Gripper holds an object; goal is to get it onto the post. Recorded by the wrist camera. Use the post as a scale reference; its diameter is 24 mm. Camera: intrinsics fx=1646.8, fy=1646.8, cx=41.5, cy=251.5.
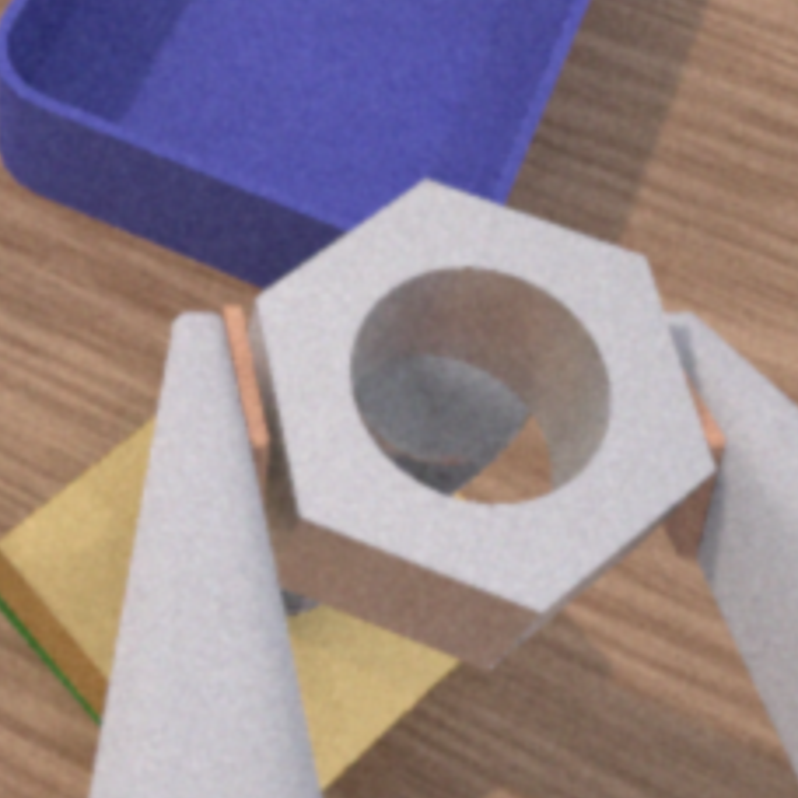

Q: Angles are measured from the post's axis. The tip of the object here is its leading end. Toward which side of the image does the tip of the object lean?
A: Right
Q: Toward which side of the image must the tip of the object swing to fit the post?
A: Left
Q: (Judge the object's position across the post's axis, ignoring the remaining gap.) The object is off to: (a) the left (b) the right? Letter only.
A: a
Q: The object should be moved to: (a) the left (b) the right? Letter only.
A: b
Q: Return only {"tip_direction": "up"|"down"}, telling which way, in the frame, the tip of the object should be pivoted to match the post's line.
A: {"tip_direction": "up"}
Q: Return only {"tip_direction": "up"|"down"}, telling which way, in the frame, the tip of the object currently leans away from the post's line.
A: {"tip_direction": "down"}
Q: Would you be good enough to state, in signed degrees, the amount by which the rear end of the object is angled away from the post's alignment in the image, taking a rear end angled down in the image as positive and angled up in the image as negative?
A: -4.4°
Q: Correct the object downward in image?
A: No
